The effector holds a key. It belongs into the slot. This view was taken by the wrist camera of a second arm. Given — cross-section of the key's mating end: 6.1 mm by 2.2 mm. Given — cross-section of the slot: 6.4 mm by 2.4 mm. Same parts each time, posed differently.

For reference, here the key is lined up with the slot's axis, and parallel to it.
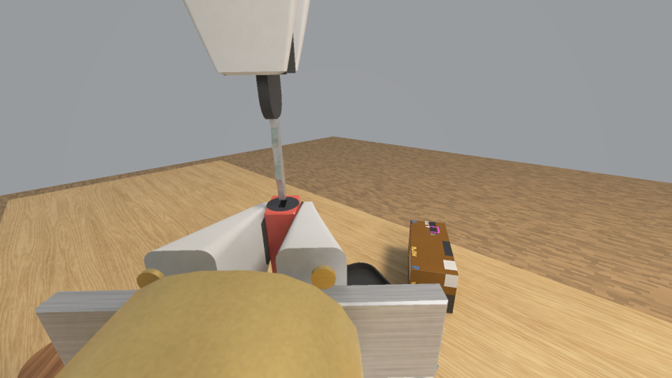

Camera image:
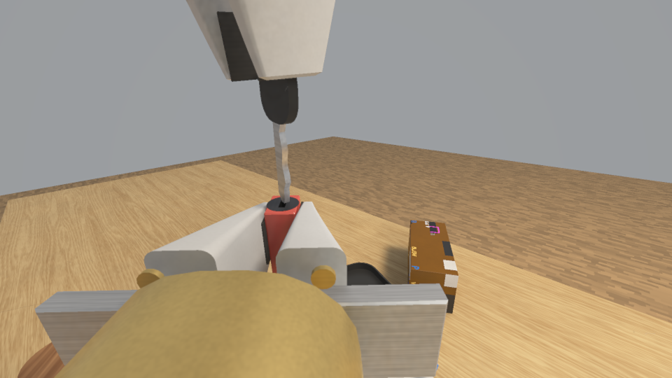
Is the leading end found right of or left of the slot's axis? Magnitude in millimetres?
Right, 1.1 mm
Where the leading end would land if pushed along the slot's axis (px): [286, 203]

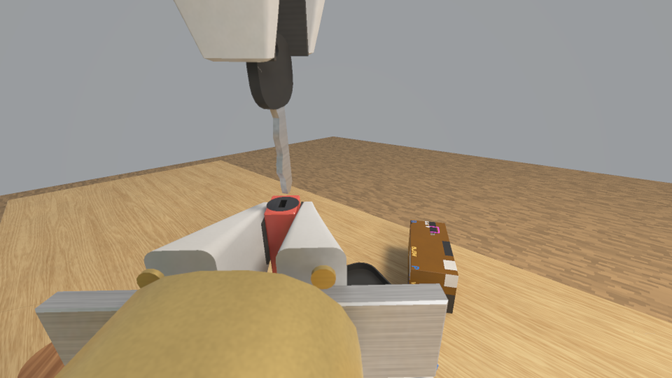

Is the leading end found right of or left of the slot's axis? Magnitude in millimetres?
Right, 1.6 mm

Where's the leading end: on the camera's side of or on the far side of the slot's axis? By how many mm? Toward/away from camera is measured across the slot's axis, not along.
Camera's side, 4.2 mm
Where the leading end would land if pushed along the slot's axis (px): [287, 208]

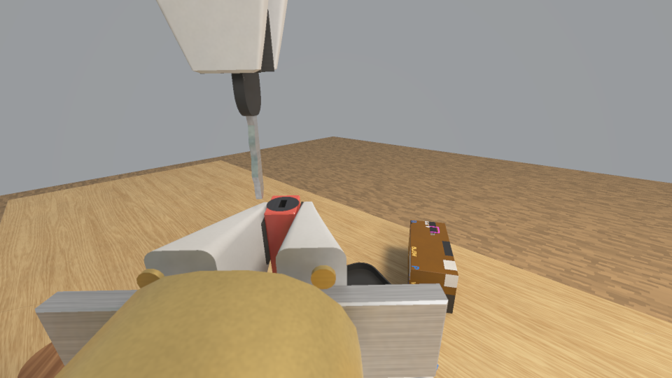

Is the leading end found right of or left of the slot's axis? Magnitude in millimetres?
Left, 8.1 mm
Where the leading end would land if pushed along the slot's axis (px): [260, 204]

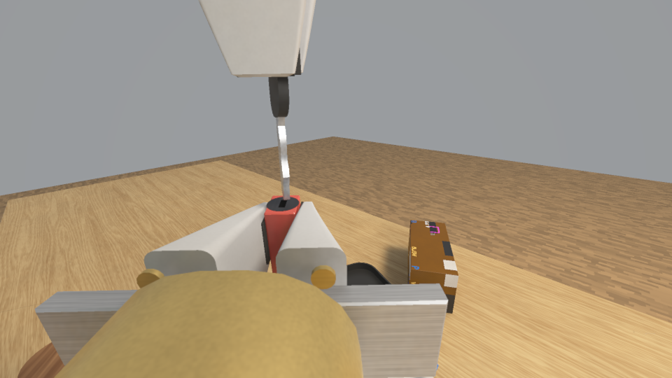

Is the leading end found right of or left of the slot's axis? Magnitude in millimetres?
Right, 1.5 mm
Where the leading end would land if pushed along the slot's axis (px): [287, 203]

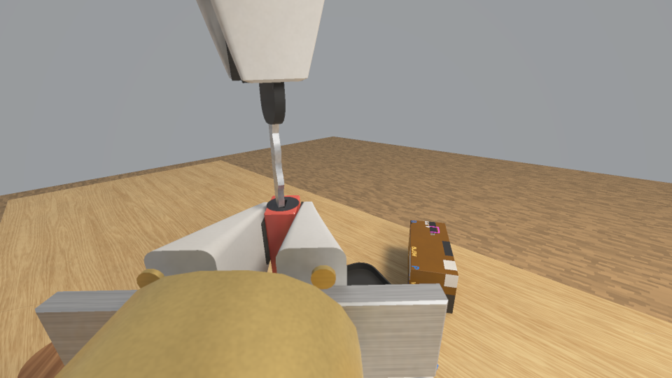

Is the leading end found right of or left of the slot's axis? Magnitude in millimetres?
Left, 0.8 mm

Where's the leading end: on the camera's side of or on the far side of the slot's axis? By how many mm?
Camera's side, 2.3 mm
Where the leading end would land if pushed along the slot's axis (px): [281, 206]

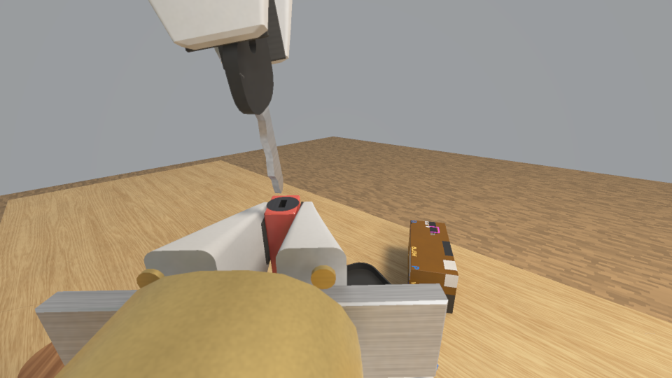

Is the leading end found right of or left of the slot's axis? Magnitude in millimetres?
Left, 0.9 mm

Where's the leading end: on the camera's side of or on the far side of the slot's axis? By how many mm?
Camera's side, 7.6 mm
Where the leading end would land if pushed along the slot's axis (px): [281, 213]

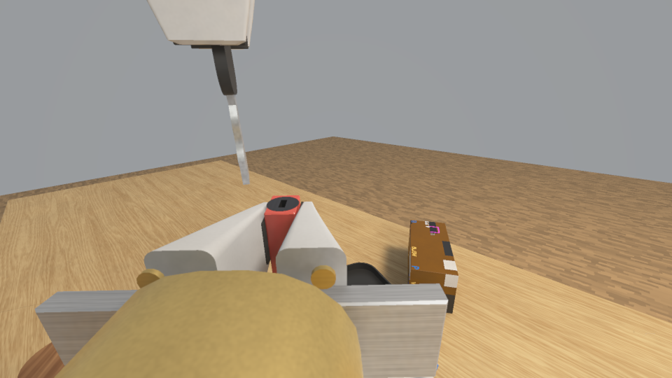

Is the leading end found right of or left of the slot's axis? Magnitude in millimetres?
Left, 11.6 mm
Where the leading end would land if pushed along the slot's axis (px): [250, 207]
